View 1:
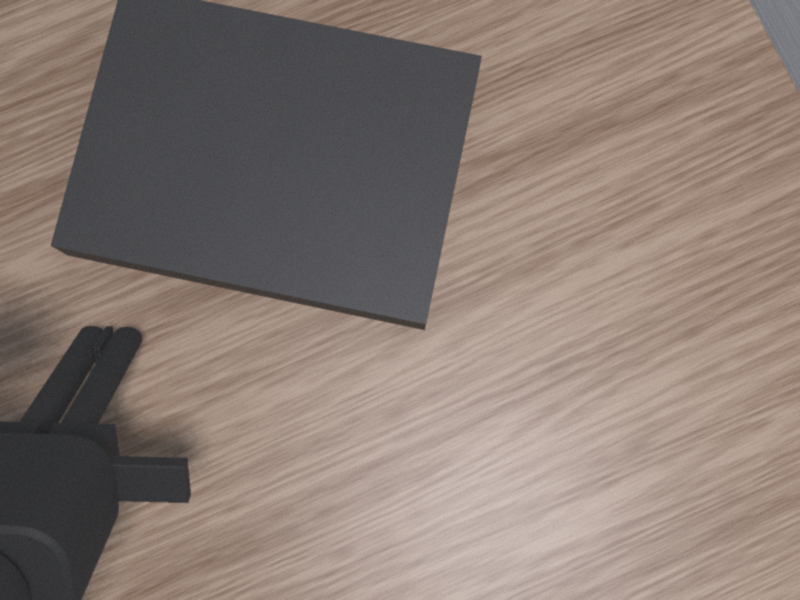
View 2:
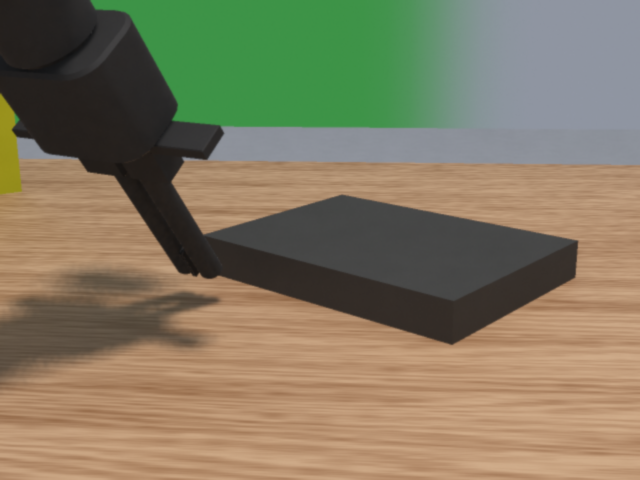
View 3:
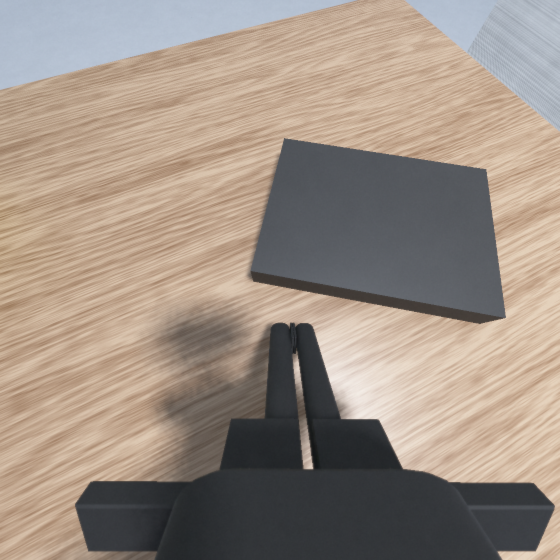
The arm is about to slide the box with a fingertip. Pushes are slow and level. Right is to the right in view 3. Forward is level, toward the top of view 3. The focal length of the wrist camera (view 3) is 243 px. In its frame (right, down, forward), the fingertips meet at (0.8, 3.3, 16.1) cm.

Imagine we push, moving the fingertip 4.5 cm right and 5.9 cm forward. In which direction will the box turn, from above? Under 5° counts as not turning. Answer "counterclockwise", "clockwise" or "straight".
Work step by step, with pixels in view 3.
The push goes from (292, 330) to (350, 250).
In view 3, it goes mostly up.
The center of mass is at (373, 223). Projected to the push's height, it's at (377, 218).
The push's line passes through the center of mass.
Pushing up, through the center of mass, slides it with almost no turn.
Answer: straight

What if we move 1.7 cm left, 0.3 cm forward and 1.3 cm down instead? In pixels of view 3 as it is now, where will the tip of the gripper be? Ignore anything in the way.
(267, 328)
